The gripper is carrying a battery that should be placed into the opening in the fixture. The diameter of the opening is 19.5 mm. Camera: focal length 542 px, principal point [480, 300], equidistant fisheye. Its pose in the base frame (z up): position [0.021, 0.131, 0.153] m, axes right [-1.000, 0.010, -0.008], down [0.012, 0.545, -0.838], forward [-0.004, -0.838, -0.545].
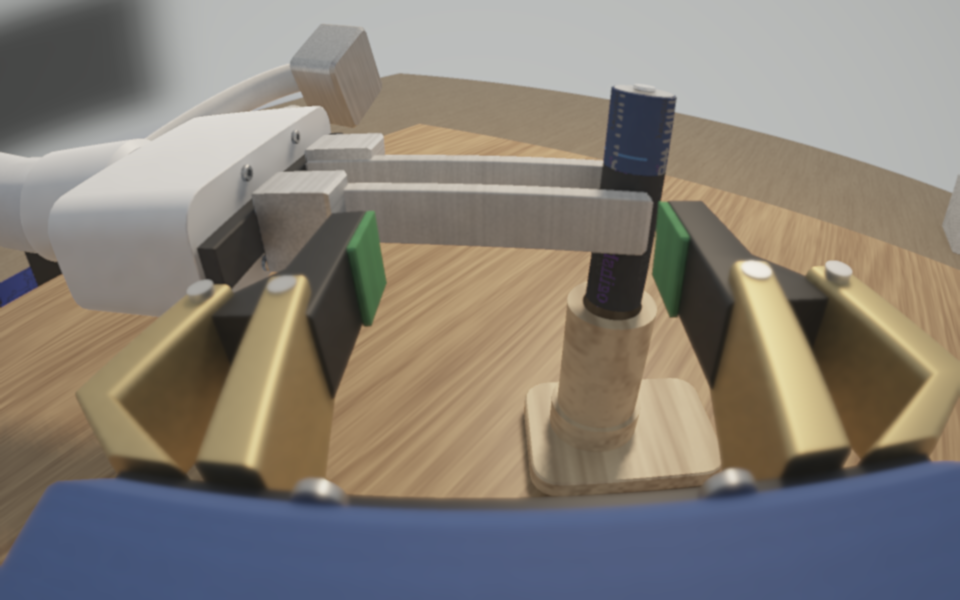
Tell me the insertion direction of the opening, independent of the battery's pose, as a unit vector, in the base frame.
[0.00, 0.00, -1.00]
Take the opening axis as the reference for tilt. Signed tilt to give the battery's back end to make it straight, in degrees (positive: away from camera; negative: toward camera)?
-3°
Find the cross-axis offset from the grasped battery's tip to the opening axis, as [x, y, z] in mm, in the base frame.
[0.1, 0.1, 0.0]
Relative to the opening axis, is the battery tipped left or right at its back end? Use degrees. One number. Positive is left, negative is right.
-2
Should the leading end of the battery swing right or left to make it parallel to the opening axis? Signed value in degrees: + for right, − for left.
2
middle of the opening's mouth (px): [612, 302]
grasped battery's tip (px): [613, 297]
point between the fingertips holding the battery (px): [642, 206]
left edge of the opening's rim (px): [582, 298]
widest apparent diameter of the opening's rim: 60 px
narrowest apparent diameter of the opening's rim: 33 px
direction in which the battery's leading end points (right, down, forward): [-0.04, 0.86, 0.51]
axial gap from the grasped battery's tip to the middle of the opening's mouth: 1.9 mm
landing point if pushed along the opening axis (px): [612, 302]
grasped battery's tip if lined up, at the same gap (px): [613, 297]
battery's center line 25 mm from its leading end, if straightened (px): [623, 225]
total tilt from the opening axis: 4°
